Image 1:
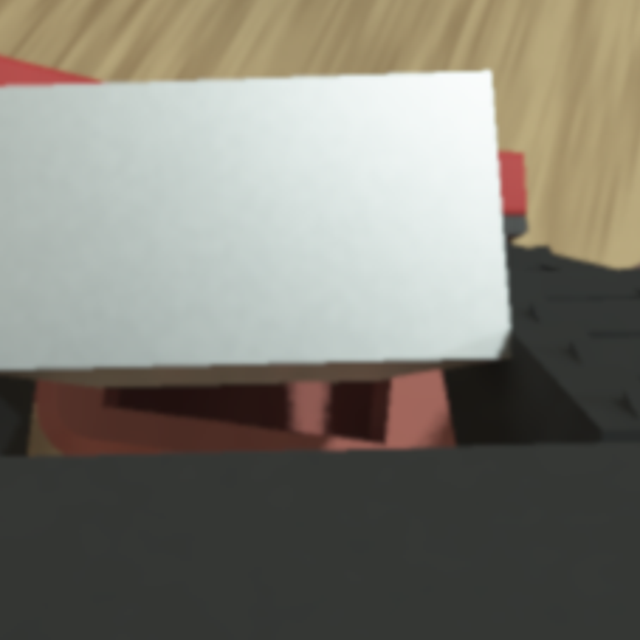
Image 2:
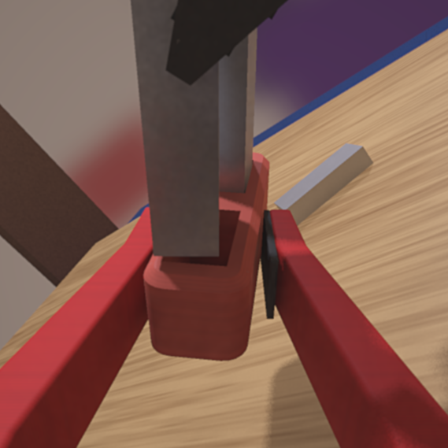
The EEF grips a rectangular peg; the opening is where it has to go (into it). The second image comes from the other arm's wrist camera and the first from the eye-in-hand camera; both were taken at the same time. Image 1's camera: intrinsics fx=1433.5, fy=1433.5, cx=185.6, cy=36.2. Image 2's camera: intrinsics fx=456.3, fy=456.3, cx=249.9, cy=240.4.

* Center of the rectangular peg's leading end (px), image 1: (234, 307)
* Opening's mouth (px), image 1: (252, 346)
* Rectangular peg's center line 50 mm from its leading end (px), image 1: (234, 249)
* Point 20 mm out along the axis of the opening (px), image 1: (254, 335)
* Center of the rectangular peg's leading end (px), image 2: (189, 226)
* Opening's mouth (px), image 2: (205, 233)
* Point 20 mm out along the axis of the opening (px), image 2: (203, 153)
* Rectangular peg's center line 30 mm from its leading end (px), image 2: (184, 95)
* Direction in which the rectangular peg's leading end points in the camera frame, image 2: [-0.03, 0.86, 0.52]
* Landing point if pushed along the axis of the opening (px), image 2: (190, 236)
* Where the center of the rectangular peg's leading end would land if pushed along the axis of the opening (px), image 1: (234, 309)
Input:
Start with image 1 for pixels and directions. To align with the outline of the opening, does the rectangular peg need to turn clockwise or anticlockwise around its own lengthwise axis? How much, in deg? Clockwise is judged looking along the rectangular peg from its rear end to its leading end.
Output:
Clockwise, 9°
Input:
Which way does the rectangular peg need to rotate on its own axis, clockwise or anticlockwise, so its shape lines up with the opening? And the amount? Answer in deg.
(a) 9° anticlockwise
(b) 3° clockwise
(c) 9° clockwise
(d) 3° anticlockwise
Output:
c
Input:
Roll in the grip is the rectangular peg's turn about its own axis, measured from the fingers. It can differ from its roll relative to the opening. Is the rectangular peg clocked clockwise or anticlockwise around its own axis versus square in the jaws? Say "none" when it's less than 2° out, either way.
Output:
none
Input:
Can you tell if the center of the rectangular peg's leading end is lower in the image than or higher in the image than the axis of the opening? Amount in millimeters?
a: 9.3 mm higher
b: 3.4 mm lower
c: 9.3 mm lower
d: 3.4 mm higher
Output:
d
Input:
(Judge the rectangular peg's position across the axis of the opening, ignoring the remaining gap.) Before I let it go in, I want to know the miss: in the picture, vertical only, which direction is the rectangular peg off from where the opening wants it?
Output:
Up
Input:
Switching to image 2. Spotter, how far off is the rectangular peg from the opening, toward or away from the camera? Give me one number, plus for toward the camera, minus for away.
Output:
+1.3 mm
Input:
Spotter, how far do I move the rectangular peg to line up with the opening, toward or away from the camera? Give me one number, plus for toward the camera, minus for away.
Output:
-1.3 mm
